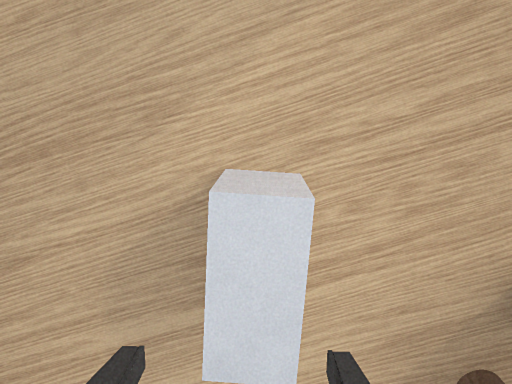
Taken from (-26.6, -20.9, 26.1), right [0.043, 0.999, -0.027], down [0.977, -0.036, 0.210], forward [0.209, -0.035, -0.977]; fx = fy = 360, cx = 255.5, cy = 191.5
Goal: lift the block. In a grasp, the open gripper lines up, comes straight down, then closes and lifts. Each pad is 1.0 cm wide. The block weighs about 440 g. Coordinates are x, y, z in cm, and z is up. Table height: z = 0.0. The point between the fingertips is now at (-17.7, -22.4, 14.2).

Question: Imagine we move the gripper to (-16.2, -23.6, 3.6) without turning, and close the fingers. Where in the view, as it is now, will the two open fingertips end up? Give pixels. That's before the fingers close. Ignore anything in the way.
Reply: (181, 274) and (282, 276)

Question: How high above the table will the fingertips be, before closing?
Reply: 3.6 cm

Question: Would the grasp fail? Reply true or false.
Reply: true
